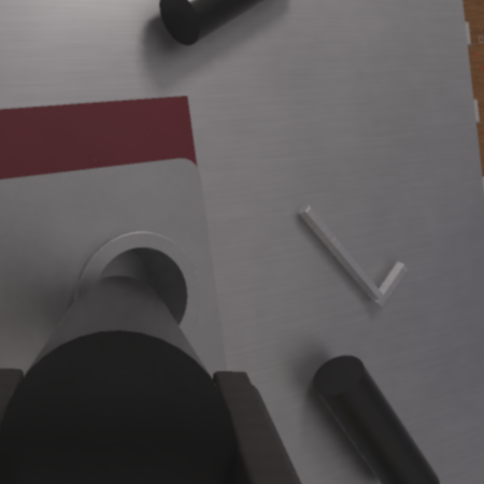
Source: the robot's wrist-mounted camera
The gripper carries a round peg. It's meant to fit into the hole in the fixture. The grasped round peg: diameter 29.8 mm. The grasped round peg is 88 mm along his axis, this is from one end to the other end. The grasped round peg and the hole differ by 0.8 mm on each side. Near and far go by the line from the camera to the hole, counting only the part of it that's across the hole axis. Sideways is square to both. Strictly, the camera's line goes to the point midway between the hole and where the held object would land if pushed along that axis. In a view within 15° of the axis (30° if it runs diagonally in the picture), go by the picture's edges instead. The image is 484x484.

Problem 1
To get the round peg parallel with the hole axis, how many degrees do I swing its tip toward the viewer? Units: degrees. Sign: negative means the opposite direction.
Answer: 20
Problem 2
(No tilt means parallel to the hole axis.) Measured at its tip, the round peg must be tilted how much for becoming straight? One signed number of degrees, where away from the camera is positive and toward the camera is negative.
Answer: -20°
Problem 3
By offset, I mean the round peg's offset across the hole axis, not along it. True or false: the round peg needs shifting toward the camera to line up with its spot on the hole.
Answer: False
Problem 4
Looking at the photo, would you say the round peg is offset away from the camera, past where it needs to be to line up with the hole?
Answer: No
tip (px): (118, 327)
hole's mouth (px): (142, 298)
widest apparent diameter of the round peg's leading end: 104 px
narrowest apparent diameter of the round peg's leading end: 102 px
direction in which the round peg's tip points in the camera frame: [0.00, 0.06, 1.00]
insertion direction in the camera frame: [-0.35, 0.03, 0.94]
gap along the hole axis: 6.6 mm
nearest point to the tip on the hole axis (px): (150, 301)
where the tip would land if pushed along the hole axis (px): (110, 323)
